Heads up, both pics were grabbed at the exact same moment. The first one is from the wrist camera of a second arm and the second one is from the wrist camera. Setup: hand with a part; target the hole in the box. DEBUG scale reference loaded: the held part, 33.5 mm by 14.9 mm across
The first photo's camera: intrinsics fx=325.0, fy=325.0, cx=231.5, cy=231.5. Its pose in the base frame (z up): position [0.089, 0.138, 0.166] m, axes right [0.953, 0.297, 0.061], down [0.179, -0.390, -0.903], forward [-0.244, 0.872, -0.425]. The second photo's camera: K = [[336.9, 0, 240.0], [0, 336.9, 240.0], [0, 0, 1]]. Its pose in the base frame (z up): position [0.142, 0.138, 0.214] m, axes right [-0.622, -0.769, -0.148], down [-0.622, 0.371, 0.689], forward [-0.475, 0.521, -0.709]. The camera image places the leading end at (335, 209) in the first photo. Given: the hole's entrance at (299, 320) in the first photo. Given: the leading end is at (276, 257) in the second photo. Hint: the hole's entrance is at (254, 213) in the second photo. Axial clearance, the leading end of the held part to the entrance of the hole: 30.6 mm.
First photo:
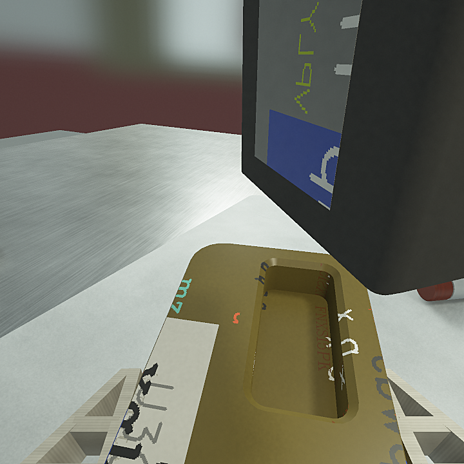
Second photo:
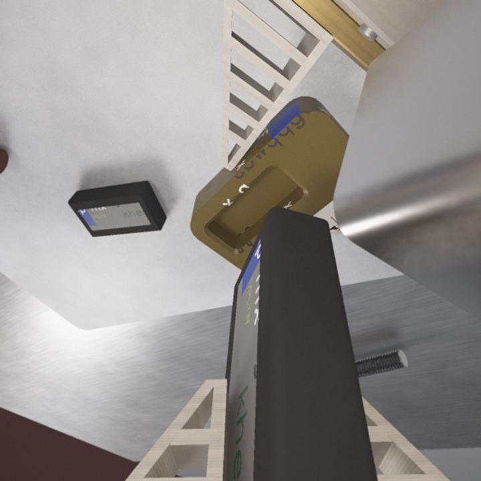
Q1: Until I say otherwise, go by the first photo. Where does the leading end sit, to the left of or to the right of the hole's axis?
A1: Right
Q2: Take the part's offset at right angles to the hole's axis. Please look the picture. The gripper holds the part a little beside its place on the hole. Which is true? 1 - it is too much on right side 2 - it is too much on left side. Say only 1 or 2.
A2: 1
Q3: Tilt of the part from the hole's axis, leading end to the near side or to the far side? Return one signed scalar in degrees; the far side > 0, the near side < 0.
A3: -7
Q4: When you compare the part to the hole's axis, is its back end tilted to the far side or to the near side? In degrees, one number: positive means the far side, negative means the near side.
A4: +7
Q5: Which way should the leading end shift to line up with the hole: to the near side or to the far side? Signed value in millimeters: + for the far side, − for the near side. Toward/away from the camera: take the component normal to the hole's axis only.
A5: +7.3
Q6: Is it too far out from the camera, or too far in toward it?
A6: Too far in toward the camera, 7.3 mm.
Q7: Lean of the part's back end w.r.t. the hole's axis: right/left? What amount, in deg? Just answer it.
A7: 3 deg left
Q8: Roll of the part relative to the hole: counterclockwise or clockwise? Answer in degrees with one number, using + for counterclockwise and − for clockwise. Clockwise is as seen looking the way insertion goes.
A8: +27
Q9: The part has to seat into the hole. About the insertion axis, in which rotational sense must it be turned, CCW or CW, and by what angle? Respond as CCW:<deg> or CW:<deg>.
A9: CW:27
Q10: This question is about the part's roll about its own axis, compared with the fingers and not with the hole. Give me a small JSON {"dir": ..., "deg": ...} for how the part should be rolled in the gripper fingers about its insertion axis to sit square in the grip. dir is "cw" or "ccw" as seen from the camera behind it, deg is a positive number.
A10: {"dir": "ccw", "deg": 18}
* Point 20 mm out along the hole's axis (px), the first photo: (315, 240)
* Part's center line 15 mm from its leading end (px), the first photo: (357, 77)
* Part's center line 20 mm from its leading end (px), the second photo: (277, 322)
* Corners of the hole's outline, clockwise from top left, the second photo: (204, 229), (275, 165), (307, 195), (236, 253)
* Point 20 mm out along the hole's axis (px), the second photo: (256, 249)
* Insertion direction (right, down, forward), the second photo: [0.00, -0.61, 0.80]
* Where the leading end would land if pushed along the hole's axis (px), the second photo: (268, 198)
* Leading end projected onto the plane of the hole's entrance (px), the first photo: (303, 354)
